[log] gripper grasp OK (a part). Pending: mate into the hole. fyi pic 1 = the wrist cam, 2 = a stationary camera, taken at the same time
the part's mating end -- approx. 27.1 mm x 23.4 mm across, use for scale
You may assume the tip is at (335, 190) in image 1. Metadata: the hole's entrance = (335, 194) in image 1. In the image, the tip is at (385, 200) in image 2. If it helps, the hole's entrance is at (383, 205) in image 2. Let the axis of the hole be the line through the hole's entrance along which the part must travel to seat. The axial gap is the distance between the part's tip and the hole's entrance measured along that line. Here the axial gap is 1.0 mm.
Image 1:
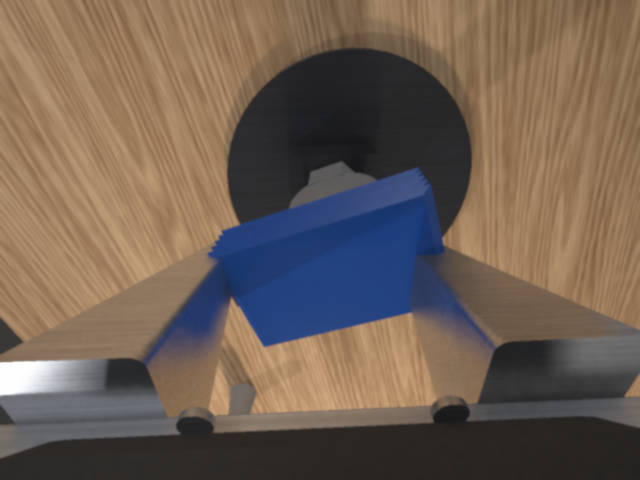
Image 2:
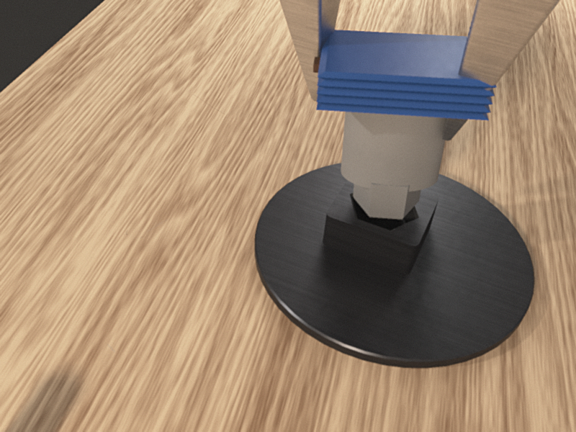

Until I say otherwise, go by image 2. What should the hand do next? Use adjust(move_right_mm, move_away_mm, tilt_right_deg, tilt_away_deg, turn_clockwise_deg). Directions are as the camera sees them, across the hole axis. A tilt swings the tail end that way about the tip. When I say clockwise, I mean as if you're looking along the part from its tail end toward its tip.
adjust(-0.3, -2.1, 4, -1, 18)
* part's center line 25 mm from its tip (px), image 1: (334, 215)
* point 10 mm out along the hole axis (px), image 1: (336, 203)
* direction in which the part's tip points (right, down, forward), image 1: [0.04, -0.49, 0.87]
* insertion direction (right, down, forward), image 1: [-0.03, -0.49, 0.87]
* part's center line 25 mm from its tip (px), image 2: (392, 150)
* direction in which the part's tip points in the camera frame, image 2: [0.00, 0.76, 0.64]
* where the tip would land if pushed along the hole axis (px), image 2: (385, 202)
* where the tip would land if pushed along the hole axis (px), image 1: (335, 190)
